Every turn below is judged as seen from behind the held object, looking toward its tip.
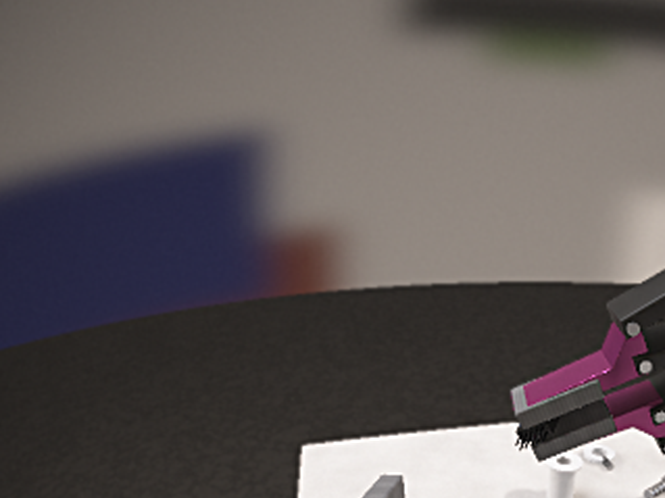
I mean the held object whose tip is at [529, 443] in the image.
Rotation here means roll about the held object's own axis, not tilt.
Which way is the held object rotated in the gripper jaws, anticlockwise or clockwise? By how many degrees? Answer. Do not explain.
11° clockwise
